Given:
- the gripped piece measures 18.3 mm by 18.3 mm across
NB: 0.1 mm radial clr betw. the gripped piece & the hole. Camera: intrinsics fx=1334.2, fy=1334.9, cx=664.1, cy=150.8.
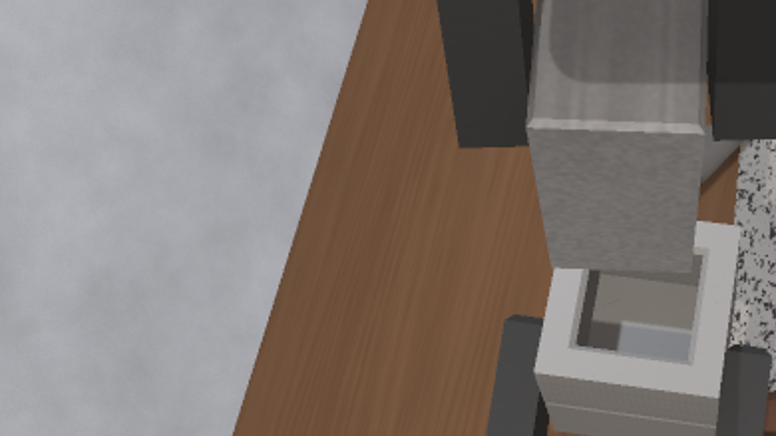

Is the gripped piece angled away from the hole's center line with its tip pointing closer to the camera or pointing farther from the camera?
Farther

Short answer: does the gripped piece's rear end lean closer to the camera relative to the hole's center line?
Yes

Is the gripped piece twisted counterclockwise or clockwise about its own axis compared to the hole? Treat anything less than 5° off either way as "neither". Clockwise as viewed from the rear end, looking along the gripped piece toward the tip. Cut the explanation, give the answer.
Counterclockwise

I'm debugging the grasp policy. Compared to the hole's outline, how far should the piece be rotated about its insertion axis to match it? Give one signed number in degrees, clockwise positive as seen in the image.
7°

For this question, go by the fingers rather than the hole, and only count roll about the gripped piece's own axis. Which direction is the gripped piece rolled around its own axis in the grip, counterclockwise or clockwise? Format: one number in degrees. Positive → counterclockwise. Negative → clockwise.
-4

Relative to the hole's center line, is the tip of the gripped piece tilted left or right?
Left

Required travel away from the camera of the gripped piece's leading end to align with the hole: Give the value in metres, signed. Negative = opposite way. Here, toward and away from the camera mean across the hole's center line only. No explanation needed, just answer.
0.003

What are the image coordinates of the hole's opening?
[640, 297]

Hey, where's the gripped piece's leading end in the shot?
[624, 207]

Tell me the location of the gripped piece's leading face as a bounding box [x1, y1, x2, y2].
[557, 148, 688, 269]

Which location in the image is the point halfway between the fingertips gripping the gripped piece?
[621, 98]

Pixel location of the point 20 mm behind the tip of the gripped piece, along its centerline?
[622, 145]

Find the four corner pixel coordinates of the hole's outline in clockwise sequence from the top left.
[594, 239], [703, 253], [688, 358], [574, 343]

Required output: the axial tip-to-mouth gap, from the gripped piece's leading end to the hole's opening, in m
0.044

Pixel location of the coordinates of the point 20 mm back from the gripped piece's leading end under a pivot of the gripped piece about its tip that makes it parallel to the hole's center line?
[616, 140]

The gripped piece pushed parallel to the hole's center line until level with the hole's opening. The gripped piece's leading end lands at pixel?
[637, 317]
